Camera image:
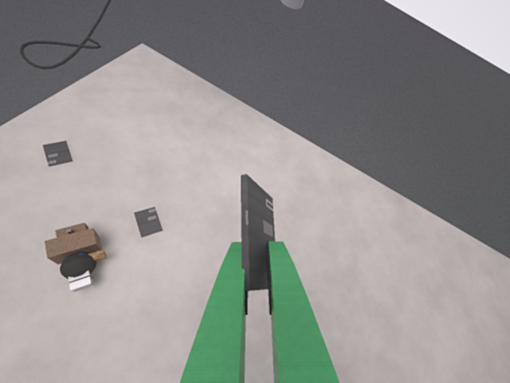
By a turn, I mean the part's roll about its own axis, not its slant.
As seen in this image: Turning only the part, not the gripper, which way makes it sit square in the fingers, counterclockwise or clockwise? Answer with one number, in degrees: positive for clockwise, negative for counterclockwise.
21
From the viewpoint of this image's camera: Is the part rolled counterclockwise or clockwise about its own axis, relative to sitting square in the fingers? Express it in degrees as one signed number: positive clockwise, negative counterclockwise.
-21
